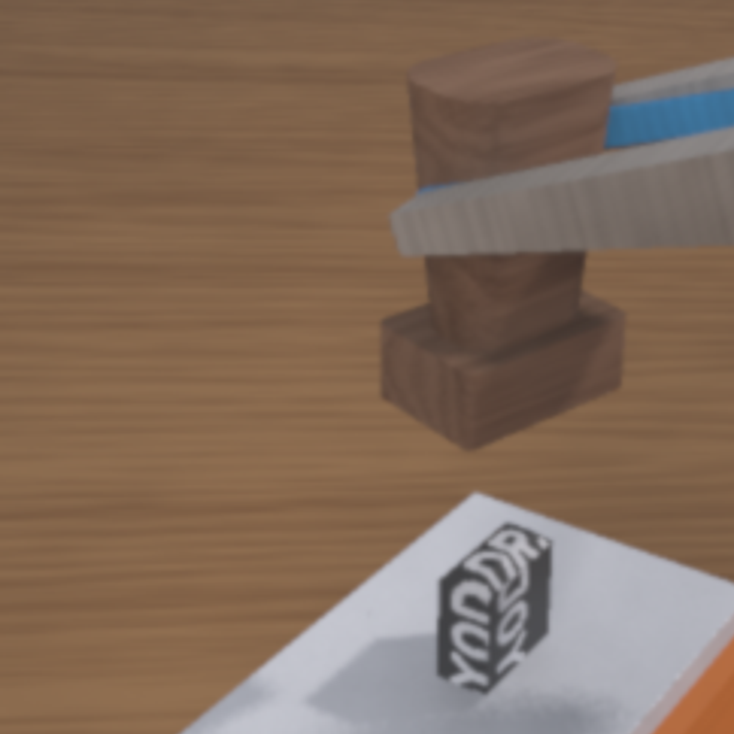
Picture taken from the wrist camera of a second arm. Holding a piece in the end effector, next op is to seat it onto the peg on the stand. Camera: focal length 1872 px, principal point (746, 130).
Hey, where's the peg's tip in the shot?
(497, 547)
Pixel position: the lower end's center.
(502, 391)
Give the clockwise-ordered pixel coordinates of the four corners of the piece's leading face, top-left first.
(375, 396), (533, 335), (626, 387), (467, 455)
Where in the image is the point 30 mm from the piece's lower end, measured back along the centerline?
(511, 152)
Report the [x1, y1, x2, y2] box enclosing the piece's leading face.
[375, 335, 626, 455]
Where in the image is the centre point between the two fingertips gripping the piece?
(473, 173)
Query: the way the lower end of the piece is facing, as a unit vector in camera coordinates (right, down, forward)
[-0.08, 0.93, 0.36]
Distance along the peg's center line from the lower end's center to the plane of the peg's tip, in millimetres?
21.3 mm
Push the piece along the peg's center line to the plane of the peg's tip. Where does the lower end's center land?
(497, 547)
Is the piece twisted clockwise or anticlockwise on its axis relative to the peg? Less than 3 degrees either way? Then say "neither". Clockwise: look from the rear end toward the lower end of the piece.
clockwise
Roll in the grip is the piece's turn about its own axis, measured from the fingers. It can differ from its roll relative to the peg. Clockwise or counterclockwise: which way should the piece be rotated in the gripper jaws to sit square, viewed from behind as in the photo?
Counterclockwise
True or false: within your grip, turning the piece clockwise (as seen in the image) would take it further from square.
True
